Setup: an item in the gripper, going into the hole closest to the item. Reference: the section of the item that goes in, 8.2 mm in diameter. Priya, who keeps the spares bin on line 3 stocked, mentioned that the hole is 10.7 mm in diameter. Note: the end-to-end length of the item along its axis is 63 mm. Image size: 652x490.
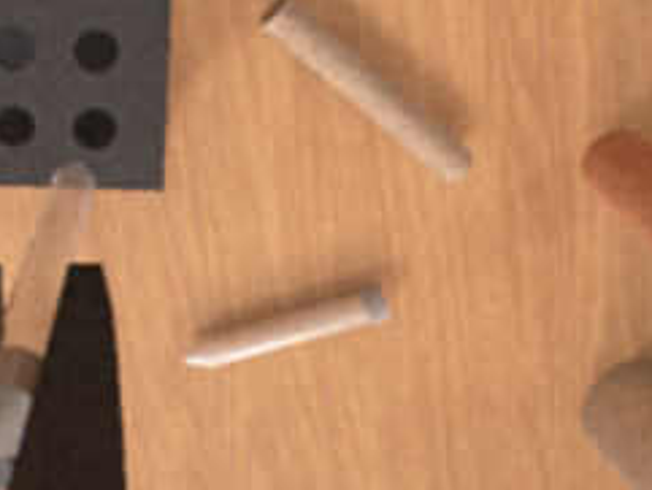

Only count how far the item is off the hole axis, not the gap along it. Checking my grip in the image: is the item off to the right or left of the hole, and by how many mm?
Left, 1 mm
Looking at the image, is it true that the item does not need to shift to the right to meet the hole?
No
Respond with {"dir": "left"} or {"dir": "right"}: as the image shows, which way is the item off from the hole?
{"dir": "left"}
